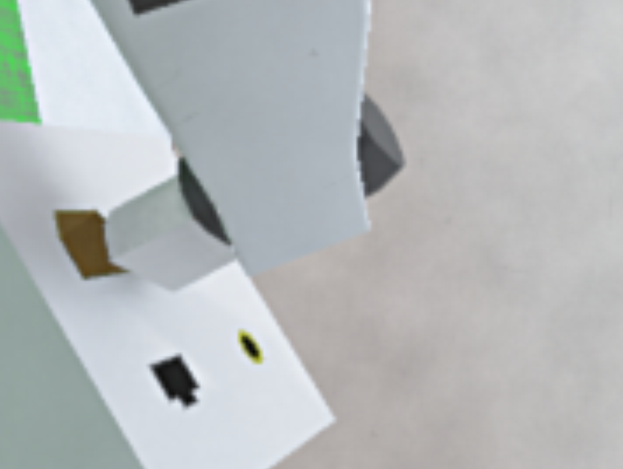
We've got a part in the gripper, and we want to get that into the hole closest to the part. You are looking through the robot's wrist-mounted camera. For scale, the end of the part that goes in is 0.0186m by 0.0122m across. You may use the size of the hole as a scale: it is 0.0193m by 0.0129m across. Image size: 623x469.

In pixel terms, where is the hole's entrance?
(94, 242)

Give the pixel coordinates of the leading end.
(136, 250)

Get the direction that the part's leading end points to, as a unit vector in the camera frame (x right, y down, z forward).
[-0.88, 0.45, 0.15]

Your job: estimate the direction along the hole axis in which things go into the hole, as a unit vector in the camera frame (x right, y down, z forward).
[-0.83, 0.54, 0.15]

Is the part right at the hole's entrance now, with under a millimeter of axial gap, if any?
No

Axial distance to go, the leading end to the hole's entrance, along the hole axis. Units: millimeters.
5.2 mm

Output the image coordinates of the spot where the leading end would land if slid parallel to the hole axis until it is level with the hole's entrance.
(114, 265)

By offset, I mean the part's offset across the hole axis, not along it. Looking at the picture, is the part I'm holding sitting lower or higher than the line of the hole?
lower

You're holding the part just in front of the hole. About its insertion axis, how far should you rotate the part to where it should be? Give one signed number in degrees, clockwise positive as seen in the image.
-25°

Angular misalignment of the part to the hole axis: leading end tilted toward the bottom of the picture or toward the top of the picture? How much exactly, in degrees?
Up, 6 deg

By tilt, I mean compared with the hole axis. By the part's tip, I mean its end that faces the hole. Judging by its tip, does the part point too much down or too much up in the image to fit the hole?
up
